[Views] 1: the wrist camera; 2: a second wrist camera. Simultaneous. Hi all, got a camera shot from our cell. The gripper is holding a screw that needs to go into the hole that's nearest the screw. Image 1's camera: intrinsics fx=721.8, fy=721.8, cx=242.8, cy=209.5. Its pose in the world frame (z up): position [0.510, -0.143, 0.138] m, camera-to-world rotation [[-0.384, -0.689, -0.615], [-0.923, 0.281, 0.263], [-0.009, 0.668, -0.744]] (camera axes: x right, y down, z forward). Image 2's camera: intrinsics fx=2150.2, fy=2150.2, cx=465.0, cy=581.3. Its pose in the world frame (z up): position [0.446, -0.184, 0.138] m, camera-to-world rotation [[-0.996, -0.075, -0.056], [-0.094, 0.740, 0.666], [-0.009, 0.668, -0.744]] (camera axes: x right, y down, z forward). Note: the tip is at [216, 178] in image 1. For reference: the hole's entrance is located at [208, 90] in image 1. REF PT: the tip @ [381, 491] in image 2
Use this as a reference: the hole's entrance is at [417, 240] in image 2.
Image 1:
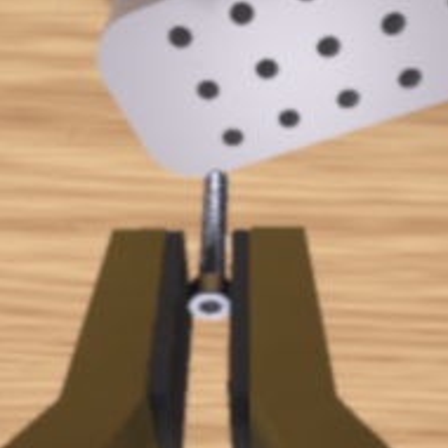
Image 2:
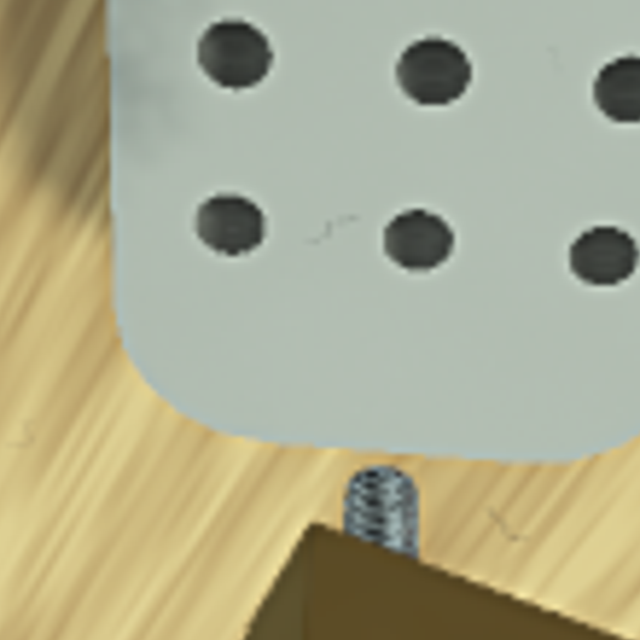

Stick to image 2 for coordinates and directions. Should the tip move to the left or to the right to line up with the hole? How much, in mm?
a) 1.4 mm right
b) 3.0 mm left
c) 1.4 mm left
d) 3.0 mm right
a

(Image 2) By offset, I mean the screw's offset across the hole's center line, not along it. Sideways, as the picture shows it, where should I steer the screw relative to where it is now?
Further right

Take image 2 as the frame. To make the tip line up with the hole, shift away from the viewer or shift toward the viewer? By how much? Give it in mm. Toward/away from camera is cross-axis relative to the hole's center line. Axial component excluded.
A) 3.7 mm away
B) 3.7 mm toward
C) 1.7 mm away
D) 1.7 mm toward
A

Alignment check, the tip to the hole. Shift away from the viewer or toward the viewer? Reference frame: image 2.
Away
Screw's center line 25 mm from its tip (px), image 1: [210, 303]
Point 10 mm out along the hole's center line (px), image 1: [205, 120]
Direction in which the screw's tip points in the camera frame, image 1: [0.01, -0.70, 0.72]
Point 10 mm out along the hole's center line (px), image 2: [413, 330]
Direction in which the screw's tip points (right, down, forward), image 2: [-0.03, -0.68, 0.73]
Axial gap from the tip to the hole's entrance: 30.1 mm
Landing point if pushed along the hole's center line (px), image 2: [399, 189]
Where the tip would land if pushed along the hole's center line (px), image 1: [222, 77]
